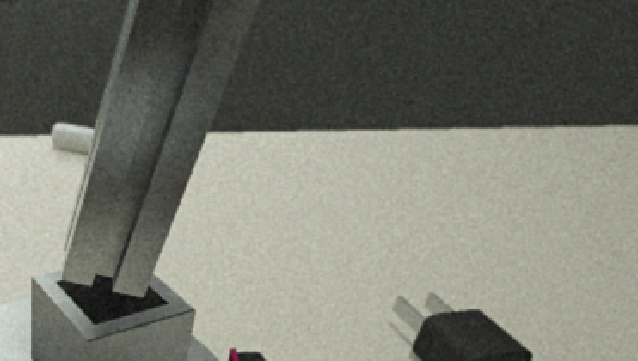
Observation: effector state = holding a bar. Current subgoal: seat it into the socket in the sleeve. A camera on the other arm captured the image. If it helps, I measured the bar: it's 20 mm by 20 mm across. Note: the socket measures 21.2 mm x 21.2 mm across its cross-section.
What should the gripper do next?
Tilt the bar's rear end 12 degrees left, pivoting on its tip. Roll it 30 degrees counterclockwise, as seen from its rear end. Move the bar 2.5 mm right and 2.2 mm farther from the camera. Then slide it straight in.

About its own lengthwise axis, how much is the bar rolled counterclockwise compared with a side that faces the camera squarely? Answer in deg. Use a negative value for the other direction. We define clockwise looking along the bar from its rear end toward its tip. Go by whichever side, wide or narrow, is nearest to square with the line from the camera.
9

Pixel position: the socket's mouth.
(110, 292)

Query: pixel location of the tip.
(102, 265)

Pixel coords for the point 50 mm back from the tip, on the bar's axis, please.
(169, 59)

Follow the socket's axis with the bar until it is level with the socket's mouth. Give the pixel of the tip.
(100, 296)
